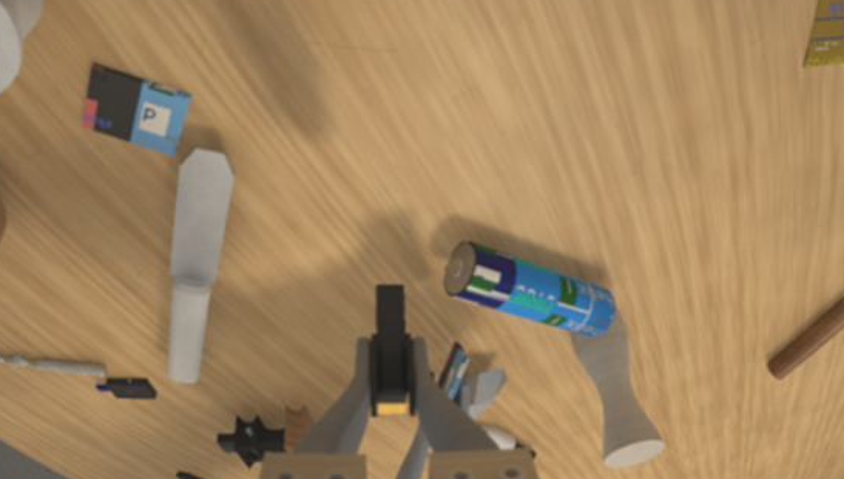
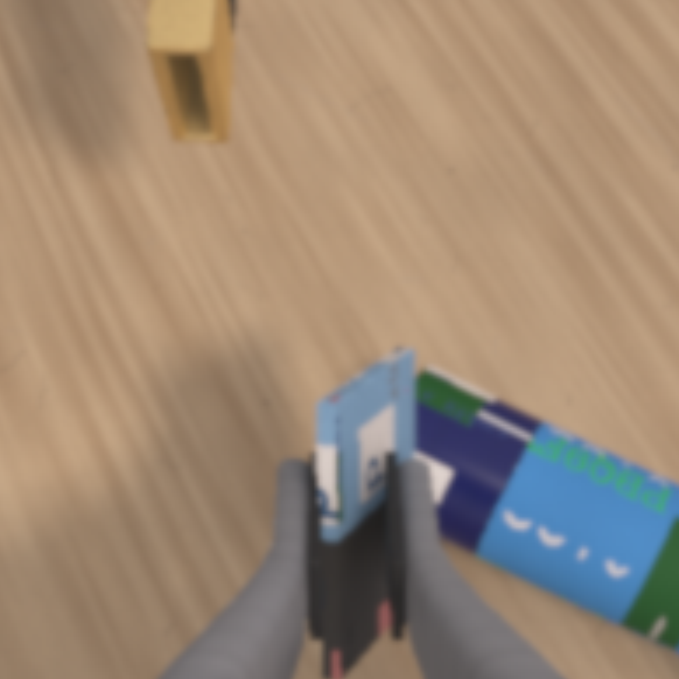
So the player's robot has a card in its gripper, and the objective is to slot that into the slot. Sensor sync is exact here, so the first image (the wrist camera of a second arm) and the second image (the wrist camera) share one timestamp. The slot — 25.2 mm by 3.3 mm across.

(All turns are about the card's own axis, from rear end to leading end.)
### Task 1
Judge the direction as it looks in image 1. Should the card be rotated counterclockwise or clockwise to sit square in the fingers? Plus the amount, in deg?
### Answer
counterclockwise, 22.2°
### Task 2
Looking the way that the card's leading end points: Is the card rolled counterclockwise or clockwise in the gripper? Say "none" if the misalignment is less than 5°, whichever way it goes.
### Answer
counterclockwise
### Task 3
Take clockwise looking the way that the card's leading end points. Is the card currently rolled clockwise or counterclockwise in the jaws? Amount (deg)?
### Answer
counterclockwise, 22.2°
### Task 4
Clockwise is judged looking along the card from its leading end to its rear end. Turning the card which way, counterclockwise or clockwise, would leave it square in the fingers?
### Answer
counterclockwise
